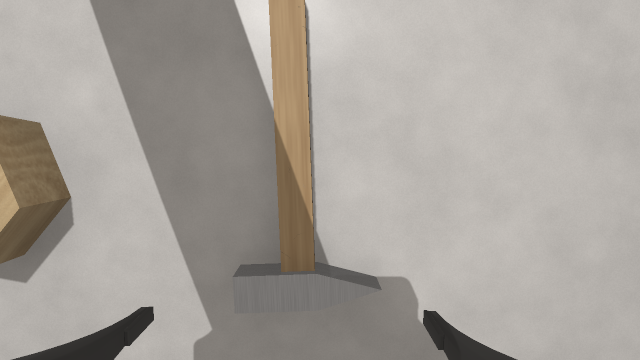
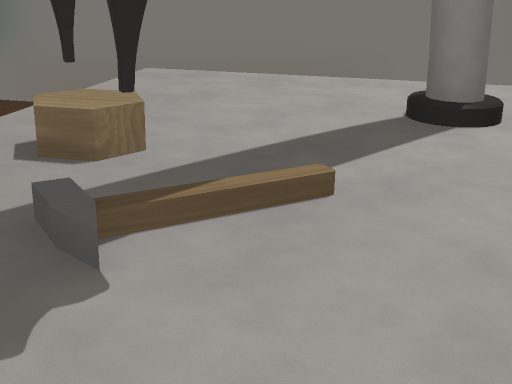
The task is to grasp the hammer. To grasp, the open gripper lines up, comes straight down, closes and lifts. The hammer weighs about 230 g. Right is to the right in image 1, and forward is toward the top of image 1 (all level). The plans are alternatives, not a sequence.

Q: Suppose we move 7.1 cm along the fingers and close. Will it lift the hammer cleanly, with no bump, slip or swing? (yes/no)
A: yes

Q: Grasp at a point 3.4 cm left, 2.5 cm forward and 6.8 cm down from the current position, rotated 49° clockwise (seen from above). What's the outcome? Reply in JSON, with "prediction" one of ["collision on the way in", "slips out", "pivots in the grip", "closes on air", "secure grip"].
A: {"prediction": "collision on the way in"}

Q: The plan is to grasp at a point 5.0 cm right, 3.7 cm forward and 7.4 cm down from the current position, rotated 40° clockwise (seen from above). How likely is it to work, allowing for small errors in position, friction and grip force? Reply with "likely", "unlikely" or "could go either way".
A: unlikely
